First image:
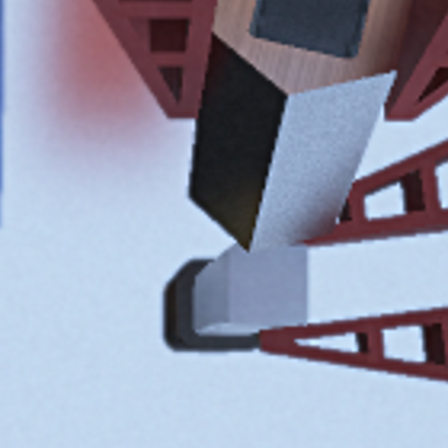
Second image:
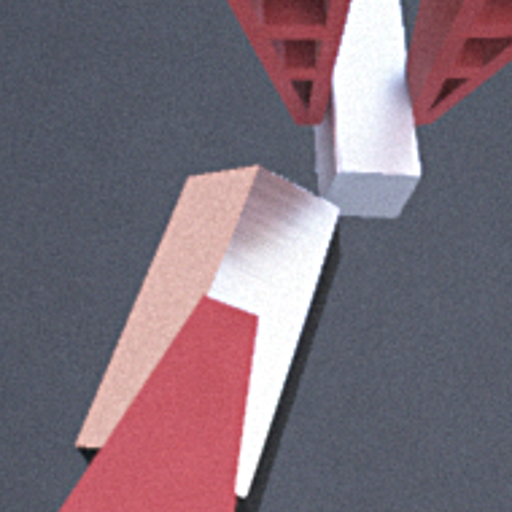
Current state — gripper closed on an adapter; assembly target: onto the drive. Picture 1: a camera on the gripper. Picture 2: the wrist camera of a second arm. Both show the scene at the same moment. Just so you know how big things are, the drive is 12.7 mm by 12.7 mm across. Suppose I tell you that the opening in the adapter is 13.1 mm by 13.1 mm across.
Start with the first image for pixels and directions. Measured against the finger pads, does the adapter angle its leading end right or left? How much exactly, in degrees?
0.0°
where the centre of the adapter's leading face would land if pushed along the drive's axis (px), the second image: (265, 191)
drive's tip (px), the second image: (368, 195)
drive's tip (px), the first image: (268, 284)
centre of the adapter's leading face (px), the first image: (268, 179)
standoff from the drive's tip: 4.3 mm
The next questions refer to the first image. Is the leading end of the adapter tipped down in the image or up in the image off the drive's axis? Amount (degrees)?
down, 19.6°
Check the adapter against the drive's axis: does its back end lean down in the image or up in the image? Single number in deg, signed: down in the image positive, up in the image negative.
-19.6
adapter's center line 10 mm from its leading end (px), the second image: (245, 272)
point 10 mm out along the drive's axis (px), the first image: (278, 279)
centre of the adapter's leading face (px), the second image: (266, 216)
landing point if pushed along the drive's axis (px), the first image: (264, 183)
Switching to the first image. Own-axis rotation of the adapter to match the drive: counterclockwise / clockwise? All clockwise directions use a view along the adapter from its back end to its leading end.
counterclockwise
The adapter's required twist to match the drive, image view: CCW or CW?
CCW
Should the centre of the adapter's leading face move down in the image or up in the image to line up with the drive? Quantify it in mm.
down, 15.9 mm
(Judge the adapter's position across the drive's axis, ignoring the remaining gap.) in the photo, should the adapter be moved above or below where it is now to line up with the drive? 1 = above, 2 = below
2
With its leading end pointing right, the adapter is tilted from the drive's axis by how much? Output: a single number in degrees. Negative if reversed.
0.7
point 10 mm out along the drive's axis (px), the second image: (374, 253)
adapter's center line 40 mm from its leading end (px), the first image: (308, 22)
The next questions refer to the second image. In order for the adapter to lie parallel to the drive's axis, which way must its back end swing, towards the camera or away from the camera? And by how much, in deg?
away, 4.2°
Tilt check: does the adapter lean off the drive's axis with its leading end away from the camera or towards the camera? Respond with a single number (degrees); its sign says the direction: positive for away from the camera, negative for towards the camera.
4.2
